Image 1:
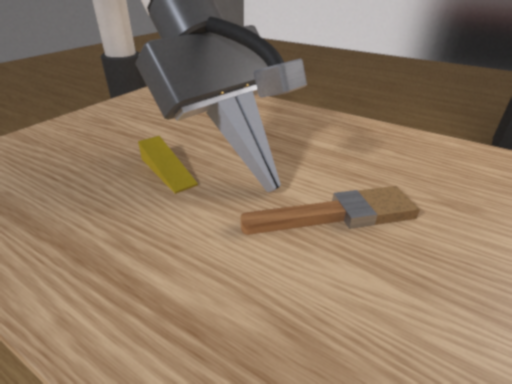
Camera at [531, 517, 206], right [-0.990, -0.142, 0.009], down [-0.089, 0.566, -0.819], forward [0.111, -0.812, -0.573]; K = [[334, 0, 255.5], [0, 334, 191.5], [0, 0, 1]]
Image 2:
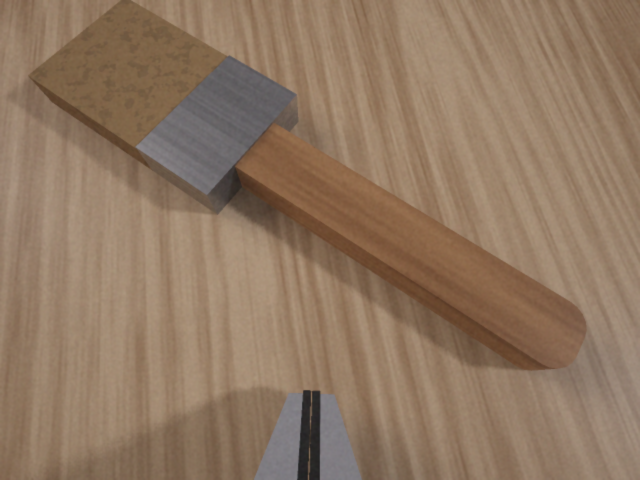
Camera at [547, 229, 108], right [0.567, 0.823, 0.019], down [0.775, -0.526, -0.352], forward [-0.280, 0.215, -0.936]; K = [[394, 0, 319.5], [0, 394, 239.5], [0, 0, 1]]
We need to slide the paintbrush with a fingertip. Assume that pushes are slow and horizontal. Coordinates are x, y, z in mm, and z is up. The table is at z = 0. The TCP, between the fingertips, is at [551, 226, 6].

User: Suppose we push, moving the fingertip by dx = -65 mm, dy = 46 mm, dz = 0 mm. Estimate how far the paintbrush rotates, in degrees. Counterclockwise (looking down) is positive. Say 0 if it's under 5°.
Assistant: 24

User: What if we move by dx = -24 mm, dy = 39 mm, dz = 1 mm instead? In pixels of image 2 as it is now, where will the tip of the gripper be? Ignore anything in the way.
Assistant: [378, 244]
